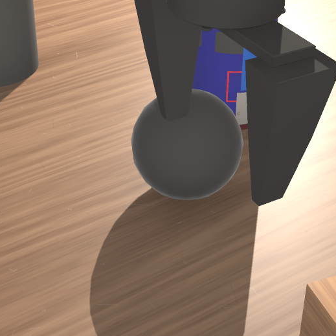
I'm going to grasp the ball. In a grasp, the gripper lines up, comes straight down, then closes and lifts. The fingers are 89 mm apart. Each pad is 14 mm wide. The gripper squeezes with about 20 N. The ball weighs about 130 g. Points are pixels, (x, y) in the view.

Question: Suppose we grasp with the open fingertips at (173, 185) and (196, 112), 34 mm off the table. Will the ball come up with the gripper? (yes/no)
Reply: yes
